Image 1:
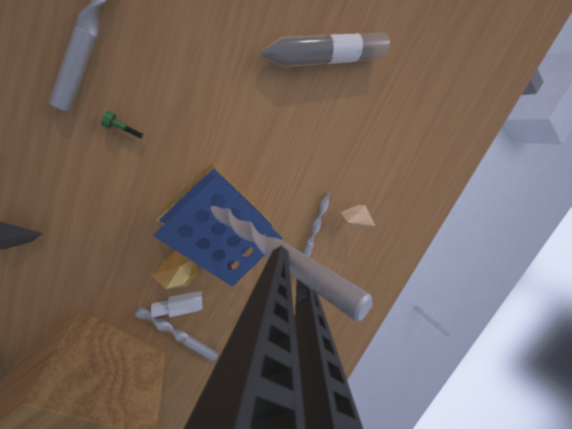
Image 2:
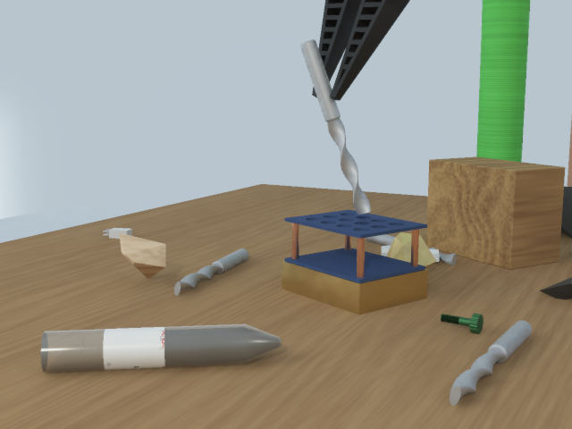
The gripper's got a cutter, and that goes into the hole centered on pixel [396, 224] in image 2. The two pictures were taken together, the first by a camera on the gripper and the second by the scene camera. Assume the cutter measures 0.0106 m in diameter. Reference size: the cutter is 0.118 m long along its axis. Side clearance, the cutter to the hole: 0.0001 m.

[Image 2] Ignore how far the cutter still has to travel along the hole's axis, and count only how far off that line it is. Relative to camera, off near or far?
Near
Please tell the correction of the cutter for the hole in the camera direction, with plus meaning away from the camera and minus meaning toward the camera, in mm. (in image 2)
+19.9 mm
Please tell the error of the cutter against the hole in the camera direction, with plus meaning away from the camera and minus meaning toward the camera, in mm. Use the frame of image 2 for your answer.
-19.9 mm
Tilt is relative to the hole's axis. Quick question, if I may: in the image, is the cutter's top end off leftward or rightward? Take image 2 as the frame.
It is off 19° leftward.
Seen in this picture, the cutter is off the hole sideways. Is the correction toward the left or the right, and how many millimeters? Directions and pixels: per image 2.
Toward the right, 21.6 mm
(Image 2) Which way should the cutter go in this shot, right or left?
It should go right.
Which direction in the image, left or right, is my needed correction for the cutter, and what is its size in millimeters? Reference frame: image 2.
Right, 21.6 mm
